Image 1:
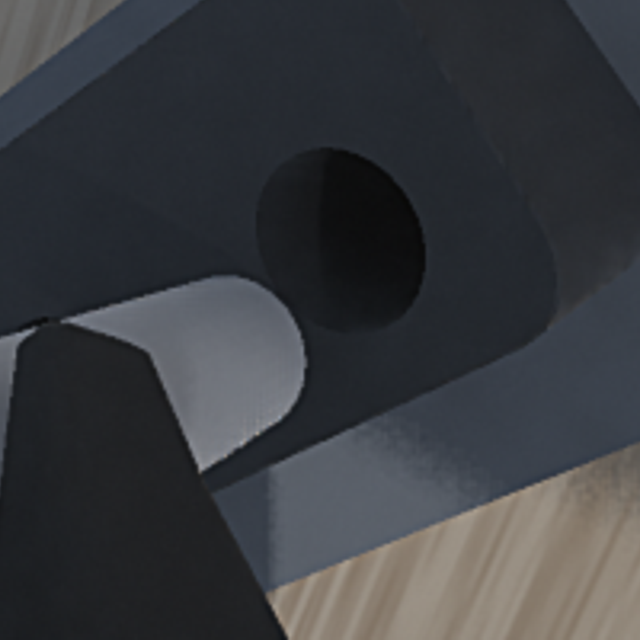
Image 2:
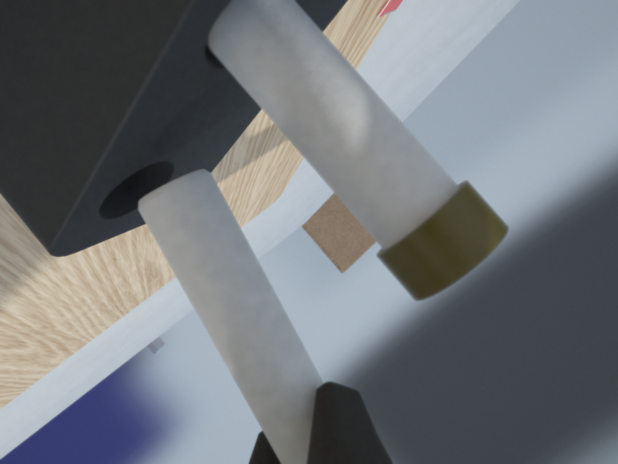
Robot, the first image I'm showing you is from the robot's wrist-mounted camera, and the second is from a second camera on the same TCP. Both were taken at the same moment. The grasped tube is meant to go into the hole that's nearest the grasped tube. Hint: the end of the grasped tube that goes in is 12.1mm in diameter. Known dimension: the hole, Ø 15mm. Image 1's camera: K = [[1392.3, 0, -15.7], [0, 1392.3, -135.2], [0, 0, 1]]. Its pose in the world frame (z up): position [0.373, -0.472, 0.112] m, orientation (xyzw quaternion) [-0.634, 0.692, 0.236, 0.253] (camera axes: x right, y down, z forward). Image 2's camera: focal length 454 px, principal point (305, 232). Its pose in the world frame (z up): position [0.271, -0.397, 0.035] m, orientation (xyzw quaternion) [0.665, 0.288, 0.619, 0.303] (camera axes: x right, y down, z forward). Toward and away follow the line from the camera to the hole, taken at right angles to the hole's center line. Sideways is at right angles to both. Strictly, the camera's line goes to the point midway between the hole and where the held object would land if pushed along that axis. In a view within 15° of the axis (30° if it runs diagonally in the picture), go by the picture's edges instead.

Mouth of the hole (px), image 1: (337, 240)
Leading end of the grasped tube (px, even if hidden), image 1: (234, 352)
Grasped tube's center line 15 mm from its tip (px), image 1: (171, 381)
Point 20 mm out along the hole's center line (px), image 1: (207, 299)
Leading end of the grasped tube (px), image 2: (172, 185)
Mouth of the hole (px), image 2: (138, 190)
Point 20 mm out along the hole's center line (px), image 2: (212, 279)
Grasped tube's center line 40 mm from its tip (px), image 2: (293, 406)
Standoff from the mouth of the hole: 6 mm
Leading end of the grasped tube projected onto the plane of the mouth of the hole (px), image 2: (147, 155)
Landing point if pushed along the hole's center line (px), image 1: (270, 333)
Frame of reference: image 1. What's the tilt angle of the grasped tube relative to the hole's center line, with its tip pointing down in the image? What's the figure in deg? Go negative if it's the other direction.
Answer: 1
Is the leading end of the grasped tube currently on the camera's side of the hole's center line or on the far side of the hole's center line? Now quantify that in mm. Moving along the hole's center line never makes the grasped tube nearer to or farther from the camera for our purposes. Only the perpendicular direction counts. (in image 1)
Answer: Far side, 10 mm
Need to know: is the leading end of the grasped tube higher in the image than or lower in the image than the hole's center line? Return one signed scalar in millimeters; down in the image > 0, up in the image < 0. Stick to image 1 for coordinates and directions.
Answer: 4
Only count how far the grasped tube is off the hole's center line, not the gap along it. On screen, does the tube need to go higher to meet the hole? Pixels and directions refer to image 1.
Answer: Yes
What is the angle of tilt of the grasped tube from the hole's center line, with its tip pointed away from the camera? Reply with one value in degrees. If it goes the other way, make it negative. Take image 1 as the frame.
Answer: 16
